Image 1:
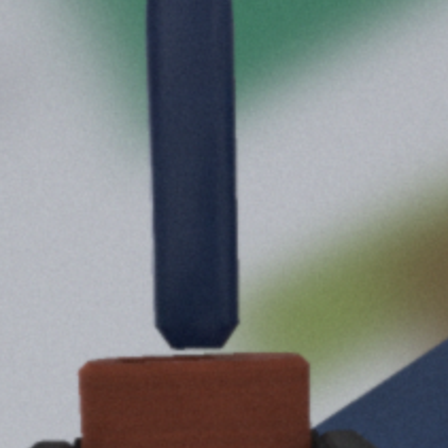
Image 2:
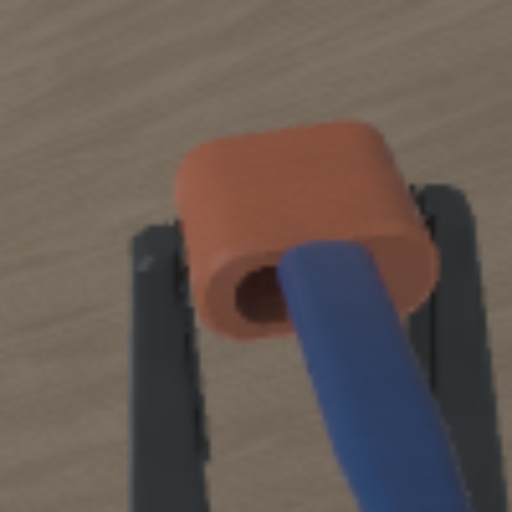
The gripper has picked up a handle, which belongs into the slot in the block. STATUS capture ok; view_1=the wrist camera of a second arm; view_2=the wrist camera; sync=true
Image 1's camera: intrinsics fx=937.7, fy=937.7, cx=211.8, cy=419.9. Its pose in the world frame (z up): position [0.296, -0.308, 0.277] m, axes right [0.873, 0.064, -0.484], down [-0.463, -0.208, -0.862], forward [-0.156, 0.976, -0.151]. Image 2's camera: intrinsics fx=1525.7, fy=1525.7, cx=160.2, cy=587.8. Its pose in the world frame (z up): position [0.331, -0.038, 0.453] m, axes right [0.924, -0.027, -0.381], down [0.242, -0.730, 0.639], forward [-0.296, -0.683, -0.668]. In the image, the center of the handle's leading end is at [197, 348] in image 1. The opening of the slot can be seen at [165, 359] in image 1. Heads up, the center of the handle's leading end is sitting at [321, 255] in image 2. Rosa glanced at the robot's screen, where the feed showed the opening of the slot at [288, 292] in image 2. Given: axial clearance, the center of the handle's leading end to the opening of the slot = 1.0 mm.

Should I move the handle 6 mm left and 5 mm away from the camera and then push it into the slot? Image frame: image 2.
No. Twist the handle 6 degrees counterclockwise, as seen from its back end. Then make that move, and push it straight in.
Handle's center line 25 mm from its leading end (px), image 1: [193, 193]
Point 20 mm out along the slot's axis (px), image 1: [160, 230]
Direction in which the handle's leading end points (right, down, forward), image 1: [0.02, 0.99, 0.13]
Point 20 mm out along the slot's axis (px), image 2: [308, 363]
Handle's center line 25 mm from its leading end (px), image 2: [353, 340]
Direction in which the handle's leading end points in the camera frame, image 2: [-0.09, -0.62, 0.78]
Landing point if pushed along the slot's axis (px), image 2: [320, 252]
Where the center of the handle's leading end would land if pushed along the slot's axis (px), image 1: [197, 354]
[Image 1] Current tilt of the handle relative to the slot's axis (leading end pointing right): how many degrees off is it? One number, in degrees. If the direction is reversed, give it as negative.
-1
